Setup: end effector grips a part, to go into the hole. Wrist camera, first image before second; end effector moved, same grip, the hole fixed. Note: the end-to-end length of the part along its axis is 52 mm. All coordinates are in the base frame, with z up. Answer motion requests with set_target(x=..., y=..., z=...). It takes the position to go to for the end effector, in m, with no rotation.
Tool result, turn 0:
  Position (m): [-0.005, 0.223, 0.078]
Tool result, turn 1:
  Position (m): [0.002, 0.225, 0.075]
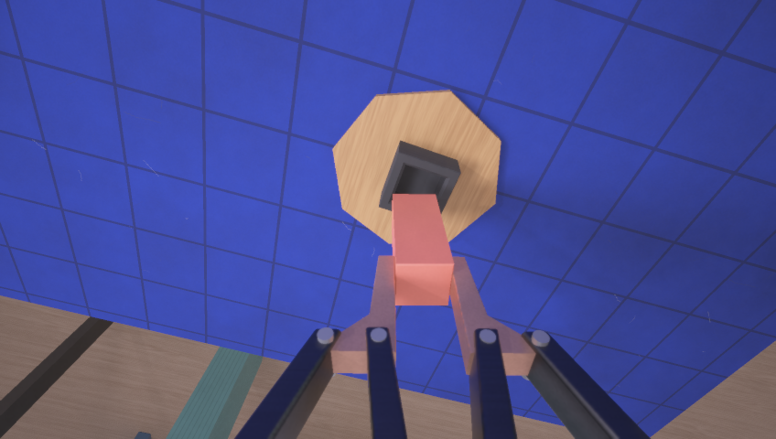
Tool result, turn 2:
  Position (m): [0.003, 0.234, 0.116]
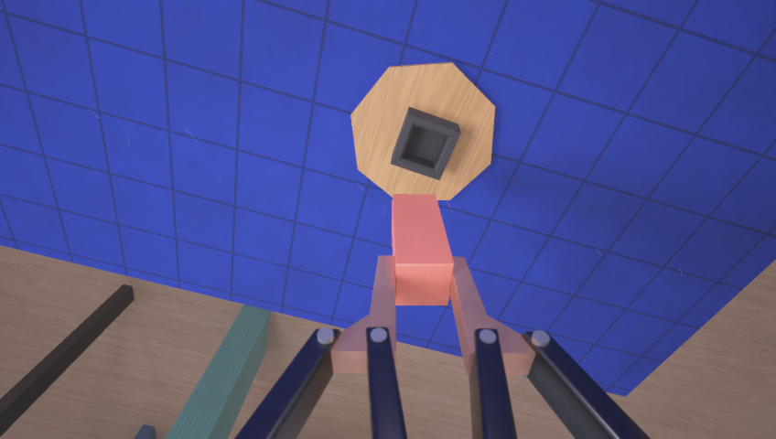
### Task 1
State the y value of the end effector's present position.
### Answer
0.234 m
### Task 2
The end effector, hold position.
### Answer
set_target(x=0.003, y=0.234, z=0.116)
